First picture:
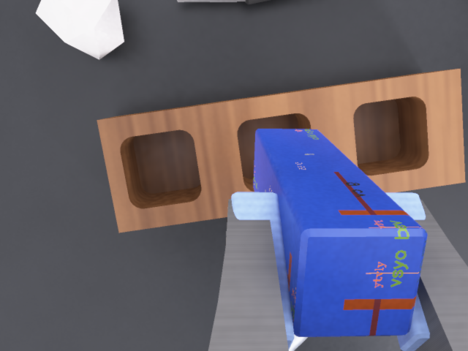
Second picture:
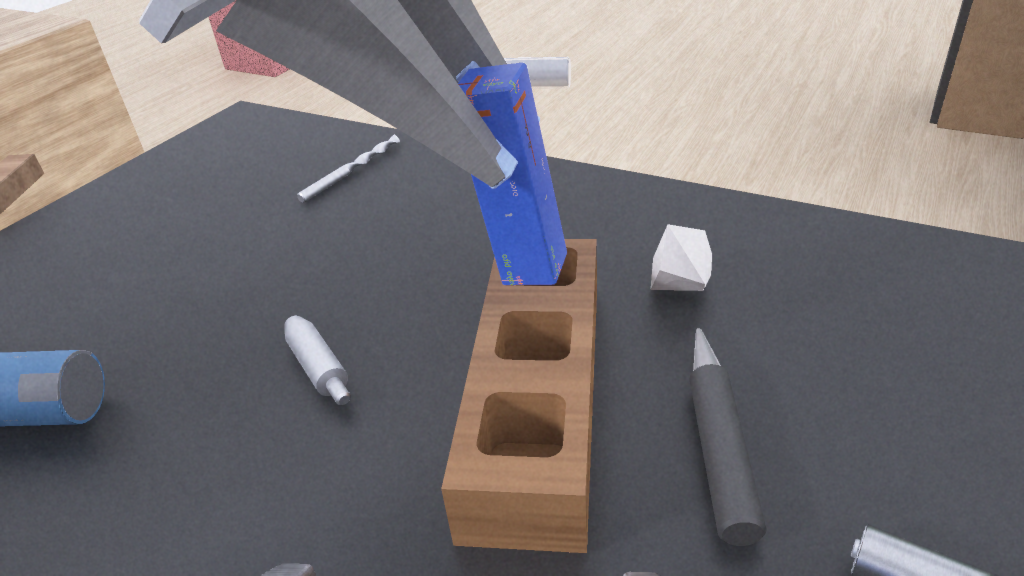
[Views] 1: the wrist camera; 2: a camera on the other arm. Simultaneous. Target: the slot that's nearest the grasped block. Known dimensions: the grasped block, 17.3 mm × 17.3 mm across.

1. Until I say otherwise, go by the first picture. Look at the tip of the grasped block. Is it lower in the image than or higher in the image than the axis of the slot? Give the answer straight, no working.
higher
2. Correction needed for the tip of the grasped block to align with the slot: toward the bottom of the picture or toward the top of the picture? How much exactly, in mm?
1.7 mm down
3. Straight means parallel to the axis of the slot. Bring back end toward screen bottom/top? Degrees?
Toward screen top, 8.3°
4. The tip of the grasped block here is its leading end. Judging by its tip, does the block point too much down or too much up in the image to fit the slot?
up
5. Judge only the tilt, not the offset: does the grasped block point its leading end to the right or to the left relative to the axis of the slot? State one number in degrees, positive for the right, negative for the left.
-0.8
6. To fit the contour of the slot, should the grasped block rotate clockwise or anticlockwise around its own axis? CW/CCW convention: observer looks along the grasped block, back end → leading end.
anticlockwise
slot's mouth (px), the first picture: [276, 153]
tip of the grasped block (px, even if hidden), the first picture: [285, 159]
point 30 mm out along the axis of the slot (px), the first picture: [292, 167]
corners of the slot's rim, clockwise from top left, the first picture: [235, 121], [309, 111], [316, 183], [245, 194]
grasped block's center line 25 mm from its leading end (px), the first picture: [304, 191]
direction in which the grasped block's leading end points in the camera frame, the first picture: [-0.05, -0.32, 0.95]
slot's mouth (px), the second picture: [534, 334]
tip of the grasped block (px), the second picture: [535, 269]
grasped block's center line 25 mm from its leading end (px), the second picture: [518, 200]
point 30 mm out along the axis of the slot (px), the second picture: [528, 260]
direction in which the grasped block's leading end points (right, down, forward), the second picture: [0.22, 0.79, 0.57]
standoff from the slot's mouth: 26.0 mm
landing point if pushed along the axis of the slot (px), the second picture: [540, 332]
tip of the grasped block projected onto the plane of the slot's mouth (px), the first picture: [273, 148]
